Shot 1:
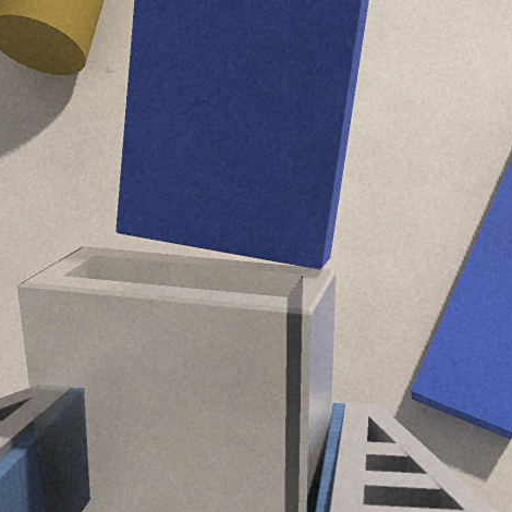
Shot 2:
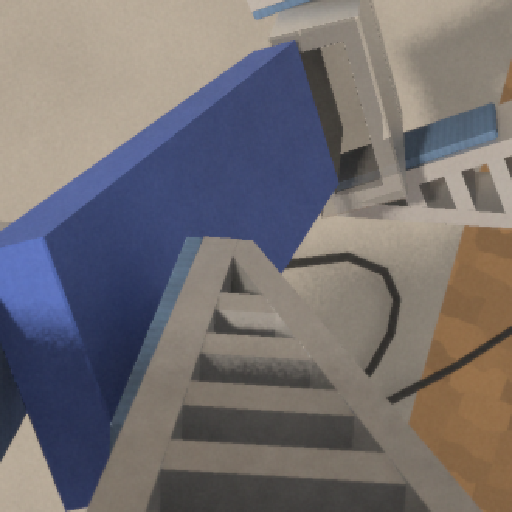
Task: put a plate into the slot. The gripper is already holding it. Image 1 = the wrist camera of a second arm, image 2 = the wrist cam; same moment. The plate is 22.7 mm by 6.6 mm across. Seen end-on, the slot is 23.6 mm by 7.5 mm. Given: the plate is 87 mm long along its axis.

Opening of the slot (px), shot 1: (186, 275)
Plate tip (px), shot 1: (226, 247)
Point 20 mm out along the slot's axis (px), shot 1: (178, 80)
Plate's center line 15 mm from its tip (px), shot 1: (242, 111)
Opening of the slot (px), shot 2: (339, 120)
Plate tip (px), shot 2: (297, 117)
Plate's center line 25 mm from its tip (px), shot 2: (255, 163)
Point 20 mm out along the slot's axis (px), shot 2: (335, 164)
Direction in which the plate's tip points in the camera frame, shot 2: [0.12, -0.27, 0.96]
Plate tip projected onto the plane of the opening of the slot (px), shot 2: (297, 114)
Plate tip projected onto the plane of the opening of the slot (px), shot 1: (226, 261)
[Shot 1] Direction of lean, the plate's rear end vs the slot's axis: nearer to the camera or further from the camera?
Further
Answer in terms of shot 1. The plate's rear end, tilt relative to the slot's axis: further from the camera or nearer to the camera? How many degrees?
Further, 5°
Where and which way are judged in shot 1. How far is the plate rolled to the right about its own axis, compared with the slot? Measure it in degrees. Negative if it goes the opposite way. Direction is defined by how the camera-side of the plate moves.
2
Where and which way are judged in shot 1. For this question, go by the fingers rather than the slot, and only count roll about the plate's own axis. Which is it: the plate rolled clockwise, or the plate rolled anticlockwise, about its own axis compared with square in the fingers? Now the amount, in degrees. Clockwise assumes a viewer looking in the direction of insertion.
Anticlockwise, 21°
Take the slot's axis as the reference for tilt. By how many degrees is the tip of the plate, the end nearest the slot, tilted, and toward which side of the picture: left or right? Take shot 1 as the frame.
8° to the left
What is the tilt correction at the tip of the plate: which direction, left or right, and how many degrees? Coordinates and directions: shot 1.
Right, 8°
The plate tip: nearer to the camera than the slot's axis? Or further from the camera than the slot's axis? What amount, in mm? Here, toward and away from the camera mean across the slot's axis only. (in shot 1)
Further, 4.8 mm
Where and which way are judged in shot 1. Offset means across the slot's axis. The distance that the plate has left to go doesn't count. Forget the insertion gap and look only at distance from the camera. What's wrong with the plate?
Too far from the camera.
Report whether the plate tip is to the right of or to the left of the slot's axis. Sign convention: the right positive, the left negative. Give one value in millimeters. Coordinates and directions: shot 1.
4.4
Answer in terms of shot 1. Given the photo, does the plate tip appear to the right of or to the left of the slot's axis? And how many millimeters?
Right, 4.4 mm
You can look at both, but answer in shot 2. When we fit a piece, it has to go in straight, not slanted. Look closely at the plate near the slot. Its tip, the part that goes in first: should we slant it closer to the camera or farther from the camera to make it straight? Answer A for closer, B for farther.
A
